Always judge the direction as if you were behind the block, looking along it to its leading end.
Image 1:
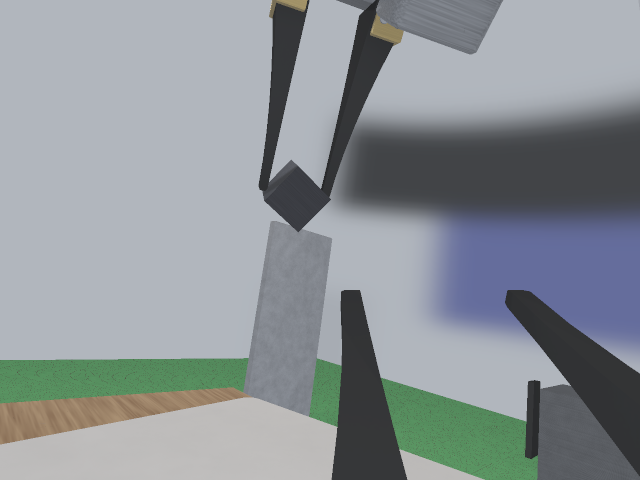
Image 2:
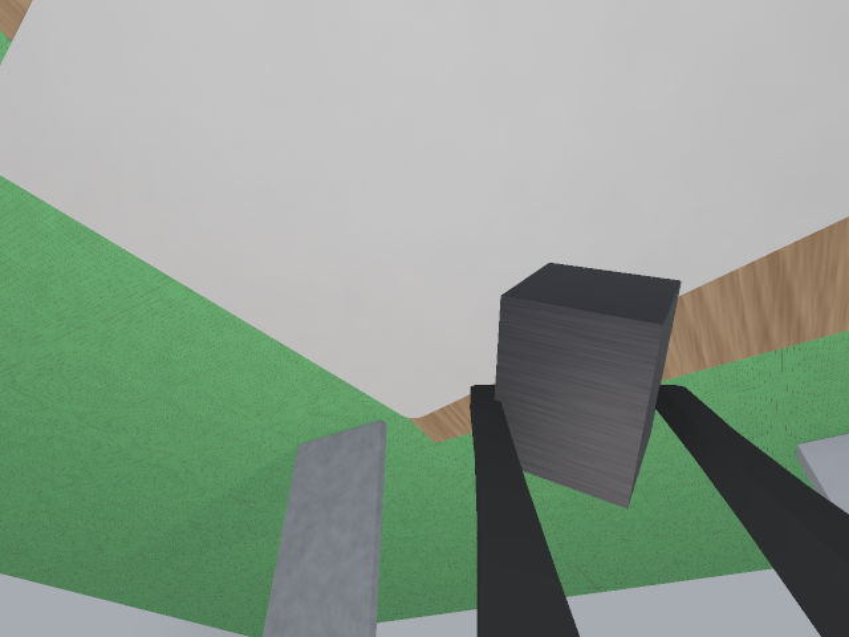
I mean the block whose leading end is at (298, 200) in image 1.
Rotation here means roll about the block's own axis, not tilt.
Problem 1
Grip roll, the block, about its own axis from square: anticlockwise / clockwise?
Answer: Anticlockwise
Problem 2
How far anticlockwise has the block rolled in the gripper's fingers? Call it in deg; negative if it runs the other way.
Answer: +32
